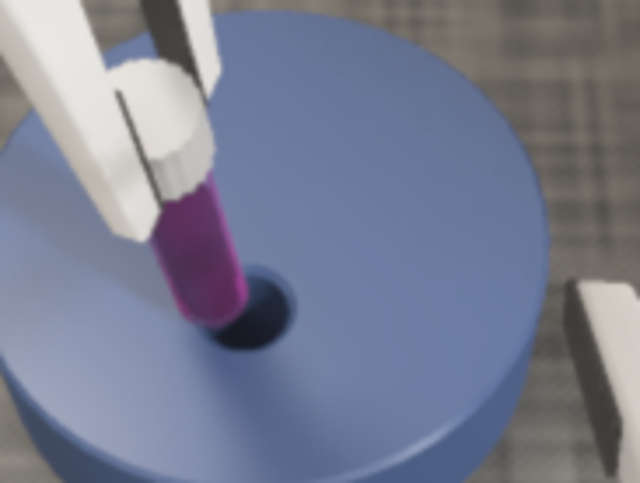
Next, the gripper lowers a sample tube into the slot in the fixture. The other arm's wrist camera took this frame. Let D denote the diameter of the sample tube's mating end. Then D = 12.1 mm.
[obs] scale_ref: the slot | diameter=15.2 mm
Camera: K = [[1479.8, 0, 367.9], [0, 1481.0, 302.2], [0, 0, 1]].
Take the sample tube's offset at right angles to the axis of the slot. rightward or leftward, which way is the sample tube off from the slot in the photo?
leftward
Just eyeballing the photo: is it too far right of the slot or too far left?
It's too far left.
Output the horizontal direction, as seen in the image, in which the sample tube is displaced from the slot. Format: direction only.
left
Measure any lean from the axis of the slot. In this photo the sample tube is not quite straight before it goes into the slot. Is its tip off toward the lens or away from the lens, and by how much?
Away from the lens, 8°
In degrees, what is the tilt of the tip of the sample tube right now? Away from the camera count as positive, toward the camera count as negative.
+8°
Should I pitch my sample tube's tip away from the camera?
No.
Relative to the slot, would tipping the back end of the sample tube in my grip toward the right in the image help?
Yes
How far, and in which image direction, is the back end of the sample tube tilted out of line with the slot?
4° to the left
